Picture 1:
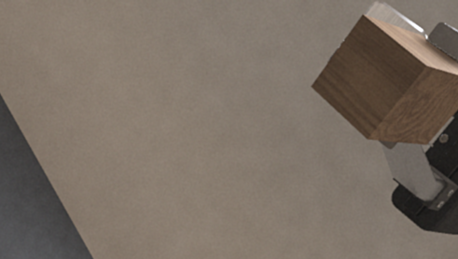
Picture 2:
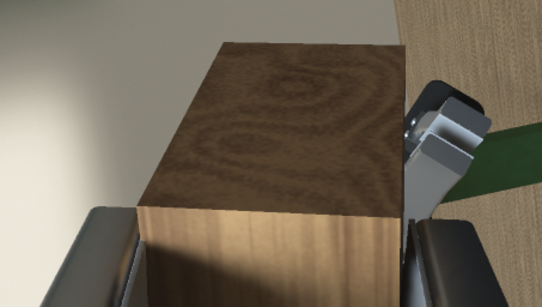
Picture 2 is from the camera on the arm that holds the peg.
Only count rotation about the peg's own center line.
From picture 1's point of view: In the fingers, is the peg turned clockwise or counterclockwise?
clockwise

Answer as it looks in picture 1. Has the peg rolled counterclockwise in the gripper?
no

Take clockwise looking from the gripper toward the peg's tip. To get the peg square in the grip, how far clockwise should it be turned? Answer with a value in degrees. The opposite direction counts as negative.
4

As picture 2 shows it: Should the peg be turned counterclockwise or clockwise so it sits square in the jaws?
clockwise
